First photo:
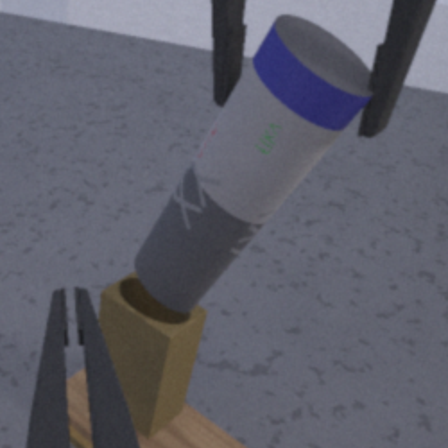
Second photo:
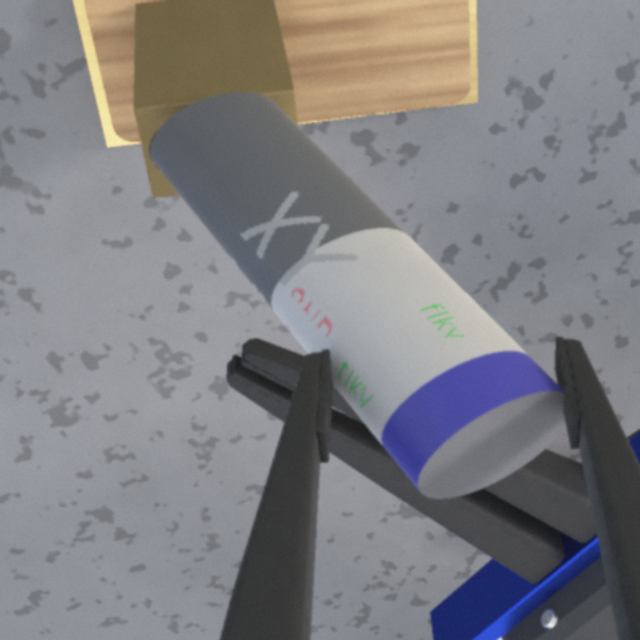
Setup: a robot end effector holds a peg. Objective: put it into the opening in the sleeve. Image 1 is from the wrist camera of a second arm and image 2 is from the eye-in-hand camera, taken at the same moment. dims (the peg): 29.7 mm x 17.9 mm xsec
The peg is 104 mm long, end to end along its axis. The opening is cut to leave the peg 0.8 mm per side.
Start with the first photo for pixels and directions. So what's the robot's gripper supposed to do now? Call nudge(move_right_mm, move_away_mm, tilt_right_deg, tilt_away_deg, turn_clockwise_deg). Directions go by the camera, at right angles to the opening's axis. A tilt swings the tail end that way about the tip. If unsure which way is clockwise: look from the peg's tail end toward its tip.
nudge(-2.7, -5.3, -15, 17, 0)
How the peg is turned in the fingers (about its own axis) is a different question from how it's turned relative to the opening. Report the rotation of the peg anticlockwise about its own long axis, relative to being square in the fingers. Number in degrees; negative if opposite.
-2
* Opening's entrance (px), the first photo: (153, 300)
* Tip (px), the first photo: (164, 281)
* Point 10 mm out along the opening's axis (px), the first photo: (157, 279)
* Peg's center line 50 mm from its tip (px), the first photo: (223, 198)
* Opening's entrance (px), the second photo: (222, 145)
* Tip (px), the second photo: (216, 133)
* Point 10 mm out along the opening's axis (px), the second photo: (224, 168)
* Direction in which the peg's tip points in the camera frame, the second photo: [-0.54, -0.58, 0.61]
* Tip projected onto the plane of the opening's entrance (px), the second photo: (215, 121)
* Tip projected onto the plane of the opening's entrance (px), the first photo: (162, 292)
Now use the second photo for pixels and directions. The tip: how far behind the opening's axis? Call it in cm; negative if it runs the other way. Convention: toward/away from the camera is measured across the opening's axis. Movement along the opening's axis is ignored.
-0.59
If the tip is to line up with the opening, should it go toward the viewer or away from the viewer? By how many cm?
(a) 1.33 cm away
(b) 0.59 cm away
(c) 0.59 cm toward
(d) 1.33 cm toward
b
